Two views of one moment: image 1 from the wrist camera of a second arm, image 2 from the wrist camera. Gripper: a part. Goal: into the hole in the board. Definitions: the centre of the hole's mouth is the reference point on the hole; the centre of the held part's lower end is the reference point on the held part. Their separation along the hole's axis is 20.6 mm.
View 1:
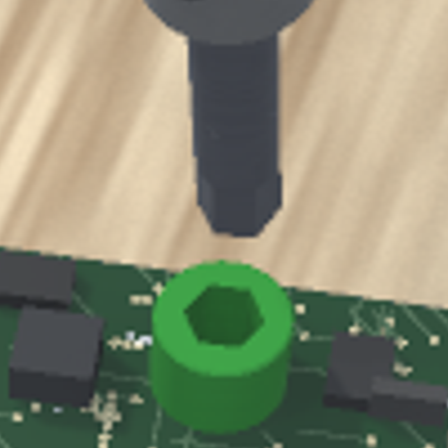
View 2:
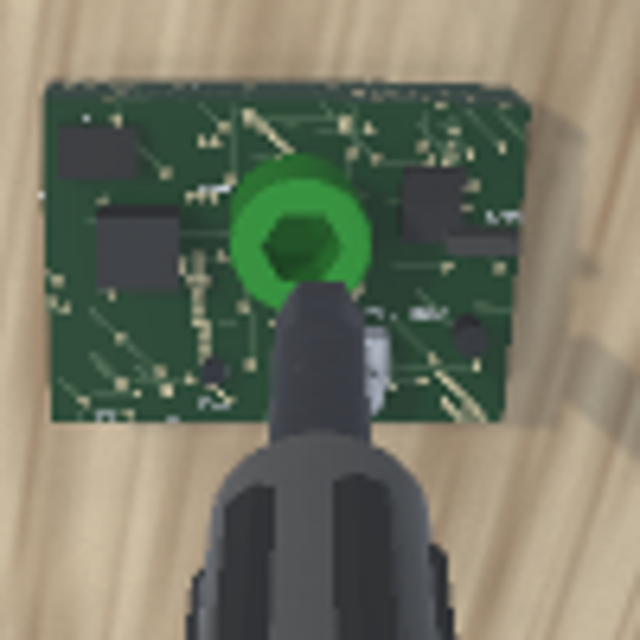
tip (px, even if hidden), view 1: (239, 208)
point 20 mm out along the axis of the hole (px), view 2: (314, 306)

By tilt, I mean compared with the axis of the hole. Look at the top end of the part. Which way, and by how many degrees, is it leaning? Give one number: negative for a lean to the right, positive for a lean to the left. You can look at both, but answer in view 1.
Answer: +4.4°

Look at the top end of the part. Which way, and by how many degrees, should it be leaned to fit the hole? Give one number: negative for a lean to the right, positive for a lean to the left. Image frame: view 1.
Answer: -4.4°

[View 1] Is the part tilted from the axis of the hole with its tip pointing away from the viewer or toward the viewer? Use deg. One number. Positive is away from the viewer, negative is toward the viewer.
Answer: +4.9

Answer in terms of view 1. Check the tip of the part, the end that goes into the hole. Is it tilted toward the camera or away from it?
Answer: Away from it
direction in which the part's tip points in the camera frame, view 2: [0.00, -0.55, 0.84]
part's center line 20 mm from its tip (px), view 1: (235, 97)
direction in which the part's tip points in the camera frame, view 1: [0.10, 0.37, 0.92]

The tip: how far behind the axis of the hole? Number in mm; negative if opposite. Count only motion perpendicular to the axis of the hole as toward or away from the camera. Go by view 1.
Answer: -1
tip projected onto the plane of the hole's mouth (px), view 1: (227, 320)
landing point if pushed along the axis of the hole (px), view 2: (306, 252)
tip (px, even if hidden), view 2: (320, 313)
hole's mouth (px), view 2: (302, 248)
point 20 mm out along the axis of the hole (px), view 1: (234, 207)
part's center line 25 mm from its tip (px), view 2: (320, 433)
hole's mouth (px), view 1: (224, 316)

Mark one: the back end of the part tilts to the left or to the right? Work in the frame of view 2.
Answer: left
